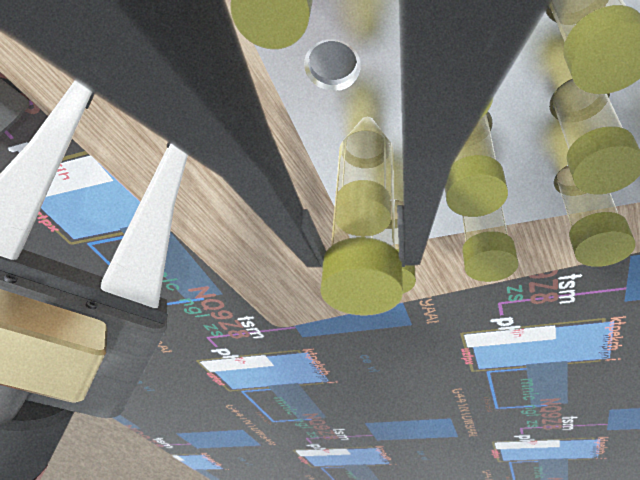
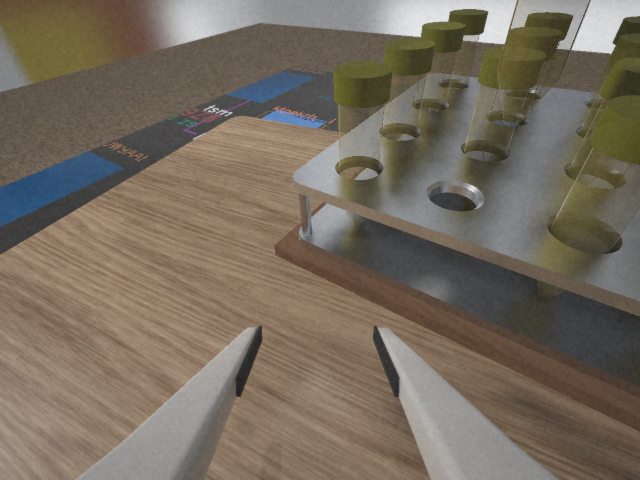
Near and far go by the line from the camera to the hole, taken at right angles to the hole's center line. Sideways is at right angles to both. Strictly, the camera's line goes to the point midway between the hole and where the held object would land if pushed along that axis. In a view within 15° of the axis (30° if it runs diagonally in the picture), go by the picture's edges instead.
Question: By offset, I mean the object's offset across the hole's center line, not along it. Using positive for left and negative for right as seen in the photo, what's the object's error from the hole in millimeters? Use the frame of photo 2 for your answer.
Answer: -11.2 mm
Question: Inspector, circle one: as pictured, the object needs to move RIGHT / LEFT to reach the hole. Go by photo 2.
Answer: Left
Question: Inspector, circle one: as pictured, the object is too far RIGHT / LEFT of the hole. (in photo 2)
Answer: Right
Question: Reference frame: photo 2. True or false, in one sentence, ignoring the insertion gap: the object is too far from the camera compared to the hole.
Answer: True, it is too far from the camera.
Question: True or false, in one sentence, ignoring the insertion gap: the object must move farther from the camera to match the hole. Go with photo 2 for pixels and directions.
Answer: False, it must not move farther from the camera.
